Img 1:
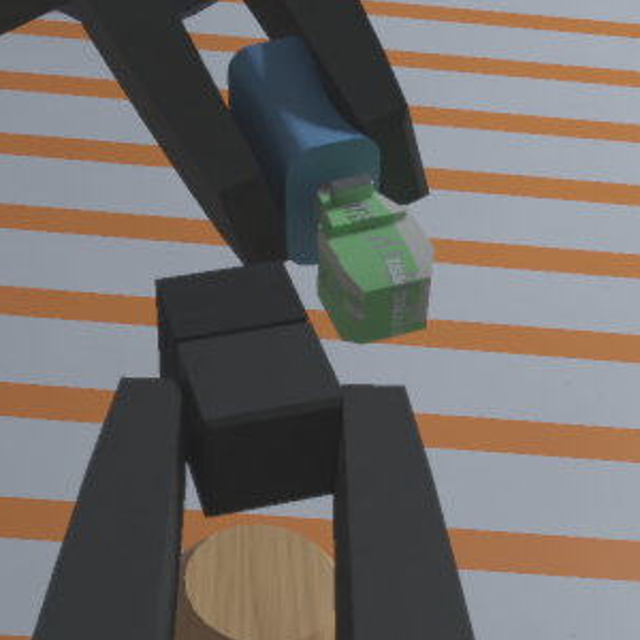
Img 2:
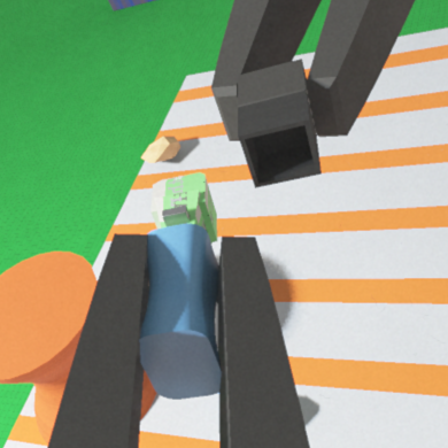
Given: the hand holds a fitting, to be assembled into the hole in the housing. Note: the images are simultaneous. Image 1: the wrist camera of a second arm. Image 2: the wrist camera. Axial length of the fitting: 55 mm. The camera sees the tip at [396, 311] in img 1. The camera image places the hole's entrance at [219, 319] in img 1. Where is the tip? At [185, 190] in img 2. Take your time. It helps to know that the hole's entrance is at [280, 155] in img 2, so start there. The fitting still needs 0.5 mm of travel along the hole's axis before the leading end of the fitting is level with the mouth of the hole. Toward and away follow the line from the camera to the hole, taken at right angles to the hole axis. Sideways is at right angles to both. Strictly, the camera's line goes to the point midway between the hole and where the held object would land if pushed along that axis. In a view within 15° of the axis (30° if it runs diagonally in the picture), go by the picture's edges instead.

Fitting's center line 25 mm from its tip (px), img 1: [333, 206]
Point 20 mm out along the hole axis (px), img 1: [185, 232]
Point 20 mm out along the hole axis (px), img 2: [284, 212]
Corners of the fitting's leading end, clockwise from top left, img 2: [162, 179], [199, 172], [208, 201], [172, 208]
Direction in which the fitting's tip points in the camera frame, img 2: [0.04, -0.72, 0.69]
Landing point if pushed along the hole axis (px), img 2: [185, 189]
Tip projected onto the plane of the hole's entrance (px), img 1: [397, 313]
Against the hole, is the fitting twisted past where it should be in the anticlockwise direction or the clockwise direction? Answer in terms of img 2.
clockwise
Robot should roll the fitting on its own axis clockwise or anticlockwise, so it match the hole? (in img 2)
anticlockwise
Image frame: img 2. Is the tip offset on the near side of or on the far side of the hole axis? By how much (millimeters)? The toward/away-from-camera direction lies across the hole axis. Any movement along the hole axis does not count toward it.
Far side, 11 mm
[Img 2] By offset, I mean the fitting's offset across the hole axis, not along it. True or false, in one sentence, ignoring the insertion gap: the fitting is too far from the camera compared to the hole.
True, it is too far from the camera.
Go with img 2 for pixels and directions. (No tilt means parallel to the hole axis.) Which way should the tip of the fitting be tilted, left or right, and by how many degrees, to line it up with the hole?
Right, 2 degrees
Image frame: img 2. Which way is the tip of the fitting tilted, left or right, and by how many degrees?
Left, 2 degrees
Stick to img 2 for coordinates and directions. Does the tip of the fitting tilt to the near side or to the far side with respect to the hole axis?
Far side
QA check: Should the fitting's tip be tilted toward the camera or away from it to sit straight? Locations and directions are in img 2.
The tip should be tilted 2° toward the camera.
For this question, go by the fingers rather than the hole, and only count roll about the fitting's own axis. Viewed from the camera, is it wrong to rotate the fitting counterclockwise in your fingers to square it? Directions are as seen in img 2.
Yes
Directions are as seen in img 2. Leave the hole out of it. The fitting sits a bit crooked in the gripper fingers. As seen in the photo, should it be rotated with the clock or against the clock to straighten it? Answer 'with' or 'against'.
with
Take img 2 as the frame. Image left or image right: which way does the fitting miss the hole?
Image left
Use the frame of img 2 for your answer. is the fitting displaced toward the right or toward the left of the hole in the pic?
toward the left
